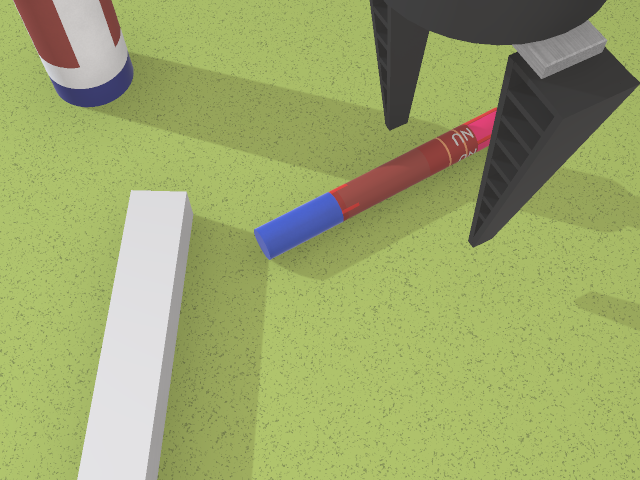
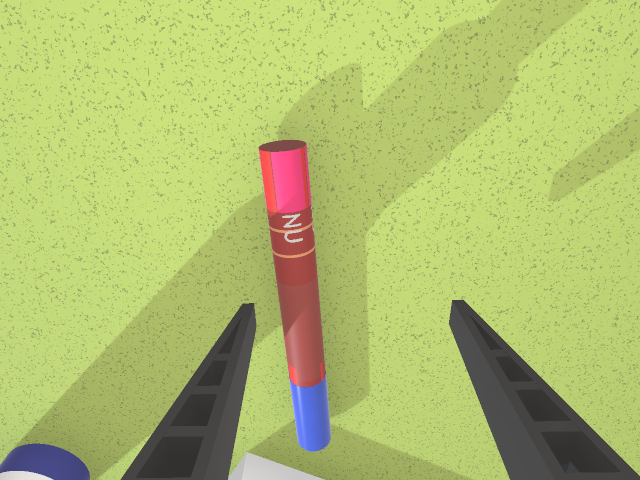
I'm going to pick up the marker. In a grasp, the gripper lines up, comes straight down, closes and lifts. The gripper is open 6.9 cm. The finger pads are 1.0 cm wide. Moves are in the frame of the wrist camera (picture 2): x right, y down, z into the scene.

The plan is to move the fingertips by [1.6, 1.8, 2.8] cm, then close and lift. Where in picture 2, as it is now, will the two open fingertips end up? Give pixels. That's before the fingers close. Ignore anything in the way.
[303, 345] and [467, 342]

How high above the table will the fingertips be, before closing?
0.8 cm

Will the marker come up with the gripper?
No.

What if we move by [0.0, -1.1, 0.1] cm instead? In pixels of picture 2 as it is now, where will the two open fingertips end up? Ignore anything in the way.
[255, 283] and [449, 280]

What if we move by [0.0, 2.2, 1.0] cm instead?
[259, 369] and [442, 366]

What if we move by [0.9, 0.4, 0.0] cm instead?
[280, 327] and [475, 324]

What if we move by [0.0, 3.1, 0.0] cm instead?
[255, 403] and [450, 400]

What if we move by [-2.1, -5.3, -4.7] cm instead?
[140, 129] and [425, 124]

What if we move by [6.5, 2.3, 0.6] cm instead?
[433, 374] and [621, 371]

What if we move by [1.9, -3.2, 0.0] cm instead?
[307, 225] and [502, 222]

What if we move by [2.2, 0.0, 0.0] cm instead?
[318, 315] and [513, 312]
